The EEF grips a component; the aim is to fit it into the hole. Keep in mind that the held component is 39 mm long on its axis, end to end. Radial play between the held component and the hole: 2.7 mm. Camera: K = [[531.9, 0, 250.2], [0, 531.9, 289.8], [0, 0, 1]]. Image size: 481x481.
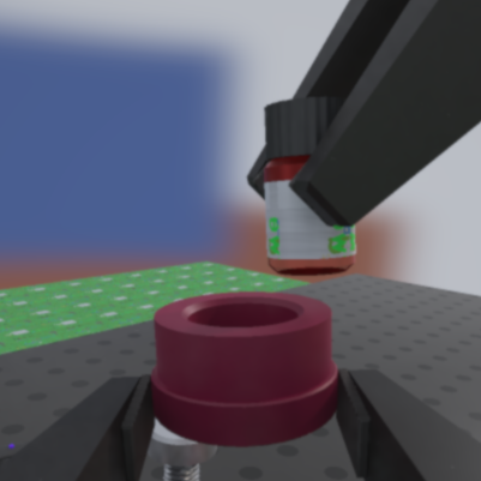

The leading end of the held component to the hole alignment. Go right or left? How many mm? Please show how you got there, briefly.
Leading end at [311, 271], hole at [242, 310]
Gap along the axis ≈ 8.5 mm
Pushed straight in, it lands at [311, 304]
Its miss has a component of 68.6 px right
Scale that way ≈ 4.07 px/mm
Offset = 68.6 / 4.07 = 16.9 mm
Final answer: Left, 16.9 mm

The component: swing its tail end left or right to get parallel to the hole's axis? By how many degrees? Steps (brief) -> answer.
Leading end at [311, 271]
30 mm back along its center line: [308, 145]
If it were straight, that would be at [311, 145]
The difference has a component of 2.9 px left
At about 4.25 px/mm, that's 2.9 / 4.25 = 0.7 mm
Its tail end leans asin(0.7 / 30) = 1° that way, so its leading end points right
Final answer: Right, 1°

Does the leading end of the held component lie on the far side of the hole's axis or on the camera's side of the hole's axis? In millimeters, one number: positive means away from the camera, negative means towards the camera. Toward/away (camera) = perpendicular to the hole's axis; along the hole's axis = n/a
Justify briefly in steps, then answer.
Leading end at [311, 271], hole at [242, 310]
Gap along the axis ≈ 8.5 mm
Pushed straight in, it lands at [311, 304]
Its miss has a component of 5.3 px away from the camera
Scale that way ≈ 0.99 px/mm
Offset = 5.3 / 0.99 = 5.4 mm
Final answer: +5.4

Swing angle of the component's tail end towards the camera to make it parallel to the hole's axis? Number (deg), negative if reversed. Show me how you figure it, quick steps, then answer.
If it were straight, the component would be seen about 80° from end-on
It's seen about 83° from end-on
Its tail end leans 83 - 80 = 3° away from the camera, so its leading end points towards the camera
Final answer: +3

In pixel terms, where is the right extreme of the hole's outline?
[298, 309]

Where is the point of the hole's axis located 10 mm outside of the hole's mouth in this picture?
[241, 269]

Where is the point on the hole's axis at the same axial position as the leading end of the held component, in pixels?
[241, 276]
